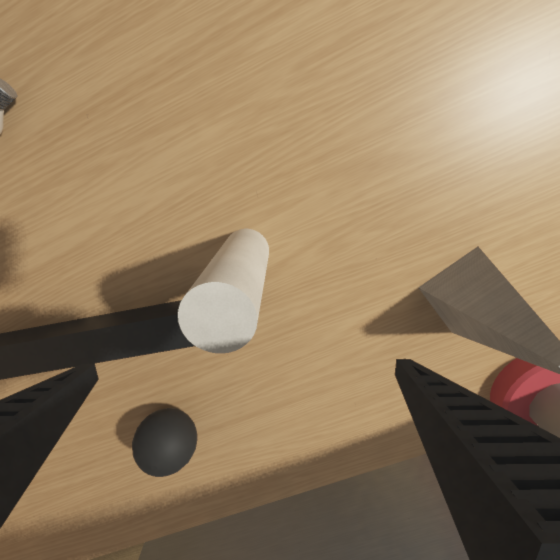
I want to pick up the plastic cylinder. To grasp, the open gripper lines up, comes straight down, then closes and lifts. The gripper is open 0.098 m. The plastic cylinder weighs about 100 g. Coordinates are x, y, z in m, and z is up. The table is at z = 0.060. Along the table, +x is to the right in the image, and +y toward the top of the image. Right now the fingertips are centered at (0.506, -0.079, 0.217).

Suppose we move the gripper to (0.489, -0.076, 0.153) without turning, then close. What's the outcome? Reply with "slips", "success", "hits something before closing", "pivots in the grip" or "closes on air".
success
